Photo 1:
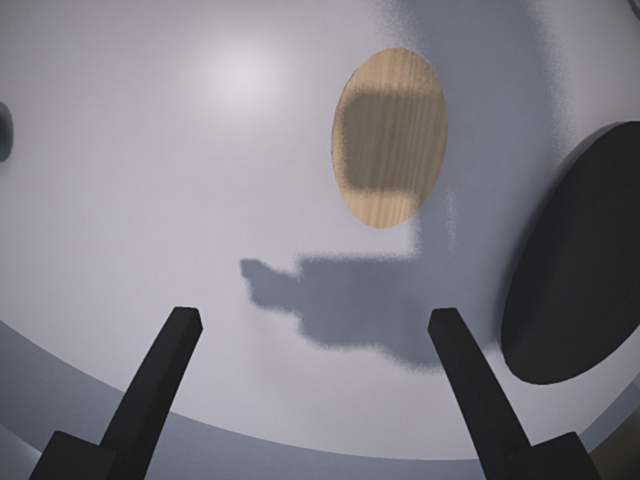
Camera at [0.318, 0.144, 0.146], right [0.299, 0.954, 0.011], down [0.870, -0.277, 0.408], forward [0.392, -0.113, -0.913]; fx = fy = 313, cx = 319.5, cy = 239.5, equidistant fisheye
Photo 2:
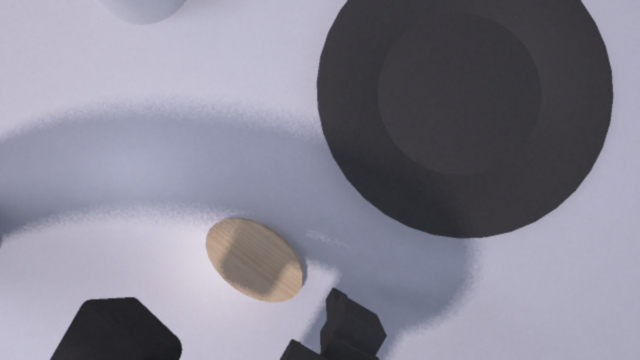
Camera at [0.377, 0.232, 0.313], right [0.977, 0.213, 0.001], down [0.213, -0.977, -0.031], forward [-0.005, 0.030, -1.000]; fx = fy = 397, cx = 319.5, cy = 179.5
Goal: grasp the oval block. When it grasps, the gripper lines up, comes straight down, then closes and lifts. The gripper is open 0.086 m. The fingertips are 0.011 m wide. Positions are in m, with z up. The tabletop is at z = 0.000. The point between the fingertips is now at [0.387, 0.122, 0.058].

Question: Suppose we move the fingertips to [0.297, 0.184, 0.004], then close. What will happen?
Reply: It slips out as the fingers close.

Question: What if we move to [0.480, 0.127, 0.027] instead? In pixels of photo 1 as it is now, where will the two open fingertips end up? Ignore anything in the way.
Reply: [300, 399] and [435, 392]

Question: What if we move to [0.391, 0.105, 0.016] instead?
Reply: [201, 280] and [372, 283]

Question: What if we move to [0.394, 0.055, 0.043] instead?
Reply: [114, 334] and [273, 349]

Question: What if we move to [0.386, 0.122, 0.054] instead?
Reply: [202, 312] and [426, 313]
